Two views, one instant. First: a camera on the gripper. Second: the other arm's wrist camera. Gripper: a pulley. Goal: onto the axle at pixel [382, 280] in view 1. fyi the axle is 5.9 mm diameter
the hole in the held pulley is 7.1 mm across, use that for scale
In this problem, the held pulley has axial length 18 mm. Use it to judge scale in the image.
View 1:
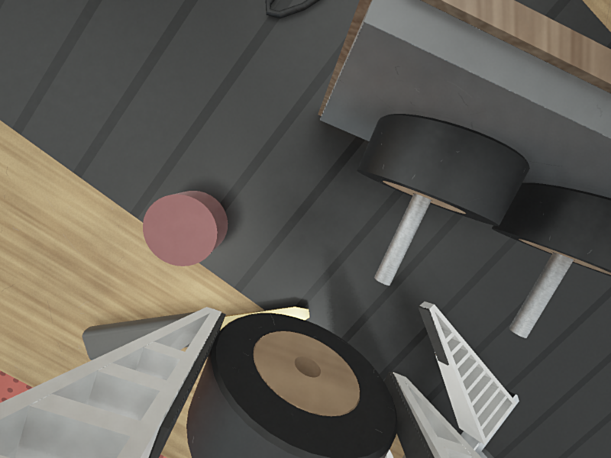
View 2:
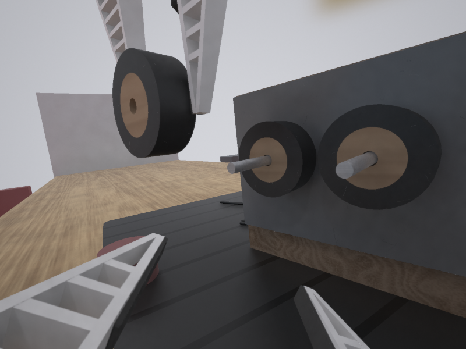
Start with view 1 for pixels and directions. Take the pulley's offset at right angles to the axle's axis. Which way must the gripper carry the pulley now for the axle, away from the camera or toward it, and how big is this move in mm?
Away from the camera, 39.5 mm.
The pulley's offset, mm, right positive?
-8.7 mm
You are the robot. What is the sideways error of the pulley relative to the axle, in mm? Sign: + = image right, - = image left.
-8.7 mm
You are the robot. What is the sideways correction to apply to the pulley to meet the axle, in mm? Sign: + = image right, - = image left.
+8.7 mm
